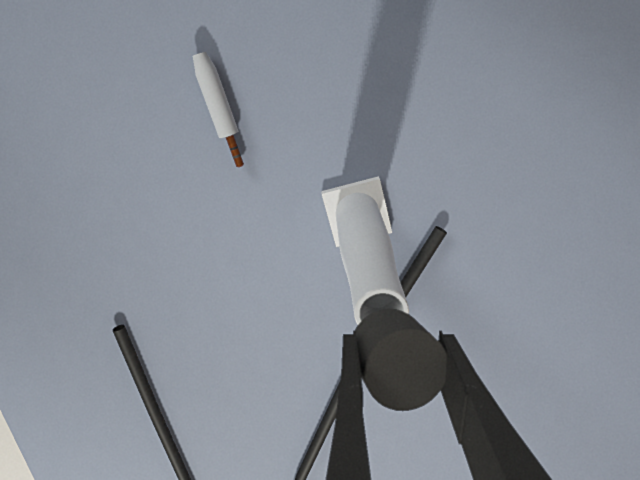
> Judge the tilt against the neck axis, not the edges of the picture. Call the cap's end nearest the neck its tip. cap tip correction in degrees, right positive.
11

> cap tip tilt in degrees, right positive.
-11

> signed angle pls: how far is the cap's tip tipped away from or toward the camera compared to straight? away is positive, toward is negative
+10°

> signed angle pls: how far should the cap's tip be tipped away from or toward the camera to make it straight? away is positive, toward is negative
-10°

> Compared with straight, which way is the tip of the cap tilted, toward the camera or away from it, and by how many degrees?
Away from the camera, 10°

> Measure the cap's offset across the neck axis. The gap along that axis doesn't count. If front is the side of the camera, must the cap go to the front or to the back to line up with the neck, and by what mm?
To the front, 1.8 mm.

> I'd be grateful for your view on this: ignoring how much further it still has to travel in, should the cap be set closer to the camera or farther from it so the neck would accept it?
closer

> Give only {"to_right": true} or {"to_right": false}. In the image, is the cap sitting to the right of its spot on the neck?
{"to_right": false}

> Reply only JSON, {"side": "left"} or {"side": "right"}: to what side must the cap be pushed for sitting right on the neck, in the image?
{"side": "right"}
